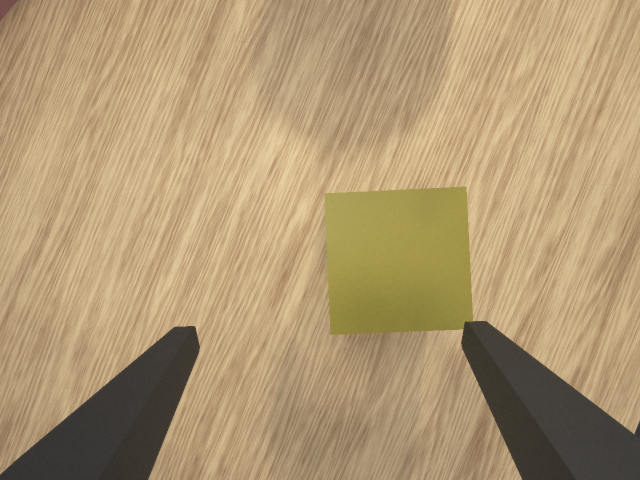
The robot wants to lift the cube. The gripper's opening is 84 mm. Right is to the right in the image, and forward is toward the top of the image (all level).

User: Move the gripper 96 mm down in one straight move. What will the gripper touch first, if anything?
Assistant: The cube

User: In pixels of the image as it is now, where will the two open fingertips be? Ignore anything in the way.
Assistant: (257, 293) and (399, 290)

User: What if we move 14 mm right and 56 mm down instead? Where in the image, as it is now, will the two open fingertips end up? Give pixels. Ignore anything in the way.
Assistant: (269, 305) and (446, 302)

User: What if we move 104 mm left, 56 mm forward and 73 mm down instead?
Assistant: (55, 193) and (211, 189)

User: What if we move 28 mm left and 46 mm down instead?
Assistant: (173, 309) and (359, 305)

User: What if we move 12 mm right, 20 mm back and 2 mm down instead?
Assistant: (236, 396) and (499, 393)
